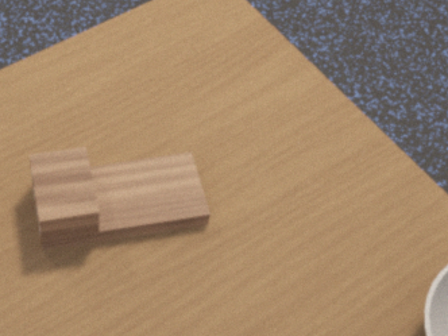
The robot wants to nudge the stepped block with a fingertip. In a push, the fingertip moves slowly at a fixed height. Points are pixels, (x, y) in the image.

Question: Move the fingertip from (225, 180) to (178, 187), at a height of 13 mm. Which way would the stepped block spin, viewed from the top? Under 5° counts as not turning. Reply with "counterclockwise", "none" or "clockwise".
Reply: none
